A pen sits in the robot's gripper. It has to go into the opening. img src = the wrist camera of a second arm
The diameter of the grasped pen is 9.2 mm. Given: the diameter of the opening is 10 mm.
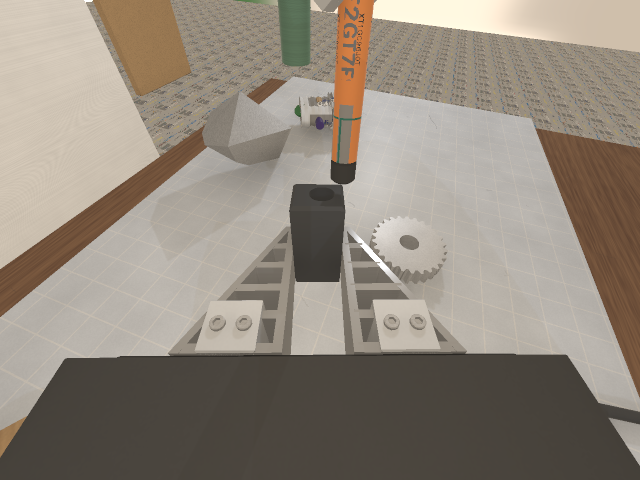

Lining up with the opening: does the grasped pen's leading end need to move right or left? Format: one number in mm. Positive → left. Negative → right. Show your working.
Leading end at [342, 180], opening at [321, 193]
Gap along the axis ≈ 4.4 mm
Pushed straight in, it lands at [341, 189]
Its miss has a component of 19.6 px right
Scale that way ≈ 2.58 px/mm
Offset = 19.6 / 2.58 = 7.6 mm
So: 7.6

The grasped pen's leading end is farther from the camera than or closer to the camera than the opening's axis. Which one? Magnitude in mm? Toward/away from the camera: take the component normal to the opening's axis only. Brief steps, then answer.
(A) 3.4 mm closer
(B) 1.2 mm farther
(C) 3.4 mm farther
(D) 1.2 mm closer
Leading end at [342, 180], opening at [321, 193]
Gap along the axis ≈ 4.4 mm
Pushed straight in, it lands at [341, 189]
Its miss has a component of 4.6 px farther from the camera
Scale that way ≈ 1.36 px/mm
Offset = 4.6 / 1.36 = 3.4 mm
So: C

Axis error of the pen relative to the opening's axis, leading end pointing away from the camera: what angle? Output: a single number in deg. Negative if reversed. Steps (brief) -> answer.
If it were straight, the pen would be seen about 61° from end-on
It's seen about 63° from end-on
Its tail end leans 63 - 61 = 2° farther from the camera, so its leading end points closer to the camera
So: -2

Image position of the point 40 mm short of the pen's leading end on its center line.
[352, 50]

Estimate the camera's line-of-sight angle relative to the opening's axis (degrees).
58°

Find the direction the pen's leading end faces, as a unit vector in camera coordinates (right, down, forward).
[-0.02, 0.77, 0.64]

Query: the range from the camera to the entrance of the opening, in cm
10.2 cm
